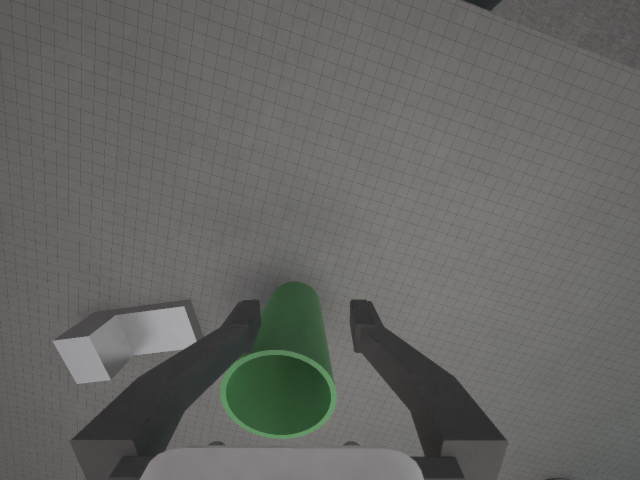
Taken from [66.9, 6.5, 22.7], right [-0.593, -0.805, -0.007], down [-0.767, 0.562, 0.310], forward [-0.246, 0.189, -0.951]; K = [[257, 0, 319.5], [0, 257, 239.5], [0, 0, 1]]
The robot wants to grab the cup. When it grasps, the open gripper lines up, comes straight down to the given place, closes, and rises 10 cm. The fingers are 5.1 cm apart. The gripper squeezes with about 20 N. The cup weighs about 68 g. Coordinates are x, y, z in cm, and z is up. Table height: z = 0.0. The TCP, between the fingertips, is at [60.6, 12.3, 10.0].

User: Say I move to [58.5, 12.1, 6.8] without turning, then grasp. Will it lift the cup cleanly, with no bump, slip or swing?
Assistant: No
